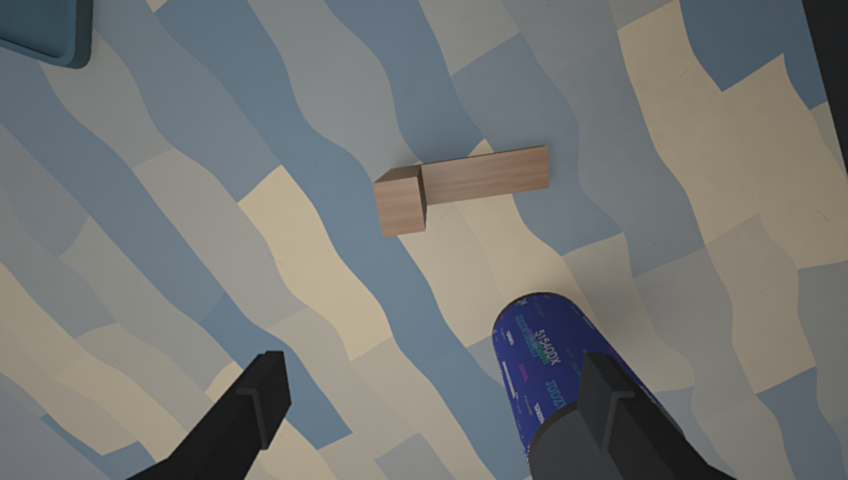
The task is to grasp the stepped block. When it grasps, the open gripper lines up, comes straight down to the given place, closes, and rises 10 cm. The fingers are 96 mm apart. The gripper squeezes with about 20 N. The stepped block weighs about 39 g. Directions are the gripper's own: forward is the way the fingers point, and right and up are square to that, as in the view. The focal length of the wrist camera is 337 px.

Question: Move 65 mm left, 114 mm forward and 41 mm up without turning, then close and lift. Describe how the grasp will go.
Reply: A finger hits the stepped block on the way in.
